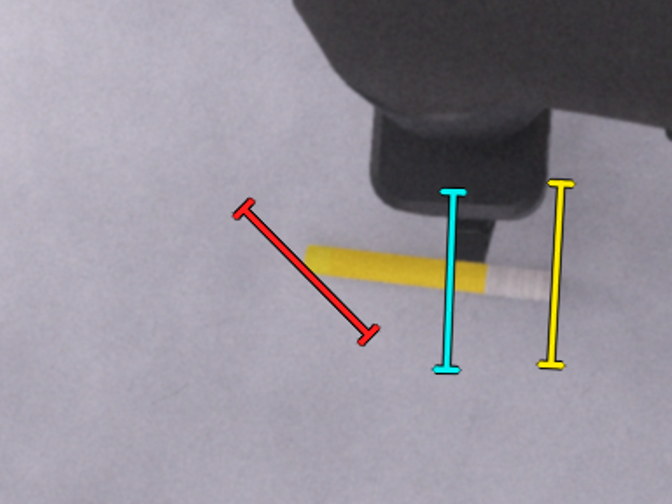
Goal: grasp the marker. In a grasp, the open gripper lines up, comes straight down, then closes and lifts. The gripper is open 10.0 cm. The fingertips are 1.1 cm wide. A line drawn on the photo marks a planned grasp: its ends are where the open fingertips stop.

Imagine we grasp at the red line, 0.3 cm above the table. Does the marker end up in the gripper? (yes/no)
no
